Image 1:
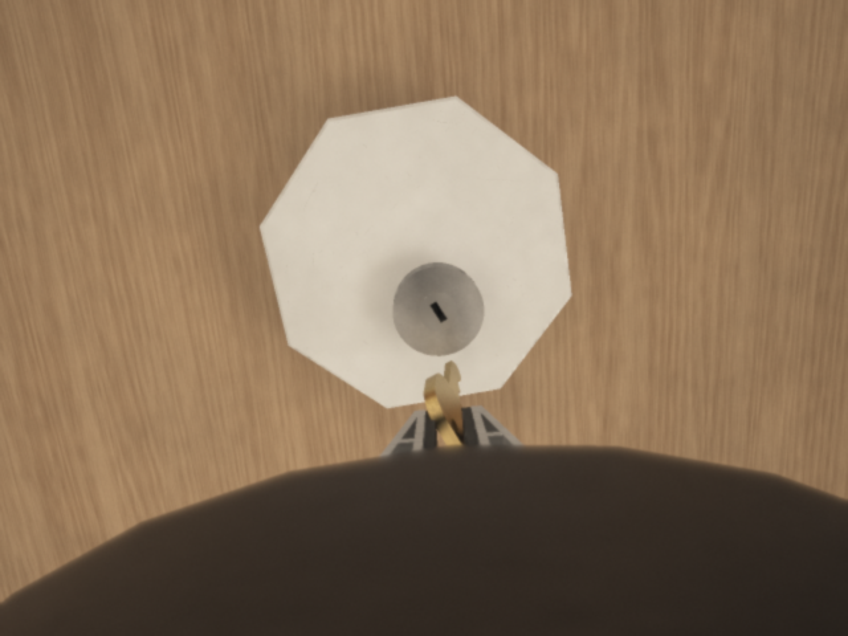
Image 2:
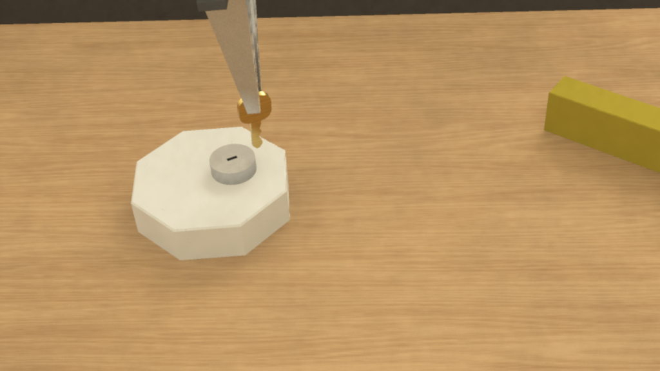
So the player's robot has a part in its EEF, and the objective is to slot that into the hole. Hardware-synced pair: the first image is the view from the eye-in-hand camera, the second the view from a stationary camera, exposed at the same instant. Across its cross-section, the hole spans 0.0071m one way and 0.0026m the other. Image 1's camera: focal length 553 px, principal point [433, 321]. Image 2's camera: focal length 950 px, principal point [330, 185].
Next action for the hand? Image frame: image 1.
Tilt the part's tail end 6° right and 2° towards the camera, pivoting on its tip. Turn it 3° counterclockwise, as seen from its tail end. Move the part 0.8 mm left and 17.3 mm towards the camera. Then push it straight in.

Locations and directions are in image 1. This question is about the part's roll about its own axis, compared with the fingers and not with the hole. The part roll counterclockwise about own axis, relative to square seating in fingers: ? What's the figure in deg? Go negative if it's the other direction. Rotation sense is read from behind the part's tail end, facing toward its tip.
25

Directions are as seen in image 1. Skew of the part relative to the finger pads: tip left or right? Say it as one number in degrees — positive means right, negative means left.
4
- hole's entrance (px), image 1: [438, 312]
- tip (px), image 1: [453, 367]
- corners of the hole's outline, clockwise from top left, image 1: [429, 305], [436, 301], [447, 318], [440, 323]
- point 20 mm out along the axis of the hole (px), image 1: [441, 326]
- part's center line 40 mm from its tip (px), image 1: [449, 425]
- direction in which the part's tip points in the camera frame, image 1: [0.06, -0.29, 0.96]
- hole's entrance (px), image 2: [232, 158]
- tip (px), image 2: [257, 146]
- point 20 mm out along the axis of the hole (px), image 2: [228, 134]
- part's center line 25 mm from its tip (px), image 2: [255, 118]
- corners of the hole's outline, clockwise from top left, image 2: [226, 158], [236, 155], [237, 157], [227, 161]
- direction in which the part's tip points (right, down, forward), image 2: [0.00, 0.67, 0.74]
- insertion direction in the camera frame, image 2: [0.05, 0.74, 0.67]
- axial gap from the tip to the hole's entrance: 6.7 mm
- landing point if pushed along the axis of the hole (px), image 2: [258, 154]
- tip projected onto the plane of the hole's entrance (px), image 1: [452, 361]
